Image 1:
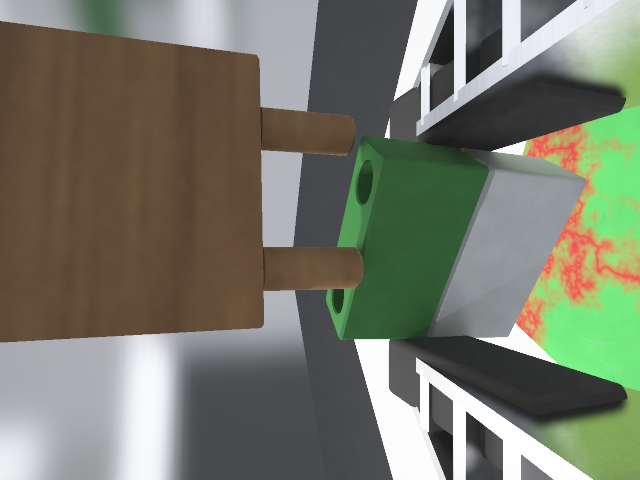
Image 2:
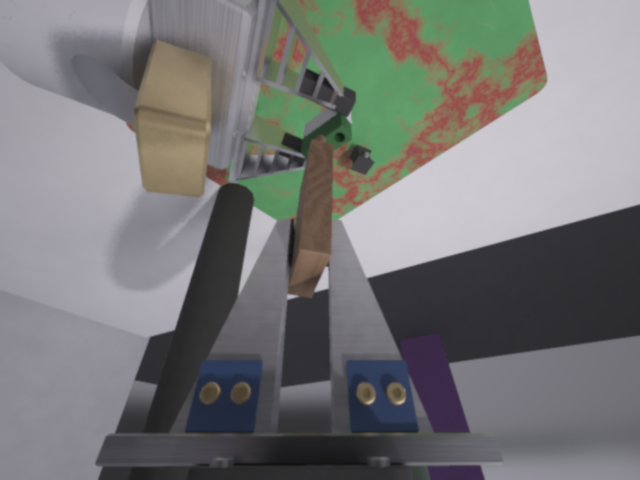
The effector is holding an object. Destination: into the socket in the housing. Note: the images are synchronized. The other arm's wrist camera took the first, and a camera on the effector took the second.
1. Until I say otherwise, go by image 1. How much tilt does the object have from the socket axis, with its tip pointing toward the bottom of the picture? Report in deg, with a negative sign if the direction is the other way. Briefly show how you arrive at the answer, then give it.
Tip at x=353, y=200
30 mm back along its center line: x=119, y=191
If it were straight, that would be at x=120, y=180
The difference has a component of 11.4 px toward the bottom of the picture
At about 8.33 px/mm, that's 11.4 / 8.33 = 1.4 mm
Its rear end leans asin(1.4 / 30) = 3° that way, so its tip points toward the top of the picture
=> -3
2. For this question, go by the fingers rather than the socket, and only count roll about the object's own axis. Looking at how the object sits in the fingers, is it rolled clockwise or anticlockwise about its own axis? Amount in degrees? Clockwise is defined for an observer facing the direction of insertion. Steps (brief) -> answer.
Across its tip, its midline runs from x=349, y=118 to x=358, y=287
Square in the fingers, that would run from x=343, y=128 to x=365, y=284
So it's rolled about 12° clockwise
=> Clockwise, 12 degrees
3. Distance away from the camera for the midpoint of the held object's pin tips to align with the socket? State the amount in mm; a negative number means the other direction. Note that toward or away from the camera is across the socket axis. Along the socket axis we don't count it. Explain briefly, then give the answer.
Image 1: tip at x=353, y=200, socket at x=349, y=241
Image 2: tip at x=316, y=153, socket at x=325, y=146
Let g be the gap along the axis, d the offset away from image 1's camera, and s the offset downward in image 1
s ≈ -6.1 mm
In image 1 it looks -0.3 mm out along the axis: 0.94 g + 0.33 d + 0.02 s = -0.3
In image 2 it looks -5.0 mm across the axis (right is positive): 0.91 d + 0.42 s = -5.0
Solving: g = 0.8 mm, d = -2.7 mm
=> 2.7
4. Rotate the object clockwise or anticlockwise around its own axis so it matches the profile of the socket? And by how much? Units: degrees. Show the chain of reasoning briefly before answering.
Across its tip, its midline runs from x=349, y=118 to x=358, y=287
Matched to the socket, that would run from x=371, y=111 to x=339, y=272
So it's rolled about 39° anticlockwise
=> Clockwise, 39 degrees
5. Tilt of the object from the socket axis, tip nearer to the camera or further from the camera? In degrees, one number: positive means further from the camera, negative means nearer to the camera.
1
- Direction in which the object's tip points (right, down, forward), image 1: [0.96, 0.00, 0.27]
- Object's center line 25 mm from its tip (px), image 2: x=314, y=181
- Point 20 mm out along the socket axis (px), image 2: x=324, y=169
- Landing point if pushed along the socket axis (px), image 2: x=316, y=152
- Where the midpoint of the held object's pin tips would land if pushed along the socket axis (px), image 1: x=358, y=200
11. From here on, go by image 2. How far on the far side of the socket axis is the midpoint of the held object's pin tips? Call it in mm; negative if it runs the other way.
4.5
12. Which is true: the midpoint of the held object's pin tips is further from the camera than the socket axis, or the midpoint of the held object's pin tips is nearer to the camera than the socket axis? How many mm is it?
Further, 4.5 mm
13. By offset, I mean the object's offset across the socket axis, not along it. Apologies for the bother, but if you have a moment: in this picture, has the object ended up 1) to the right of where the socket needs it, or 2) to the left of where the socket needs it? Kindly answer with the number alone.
2
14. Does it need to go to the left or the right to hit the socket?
right
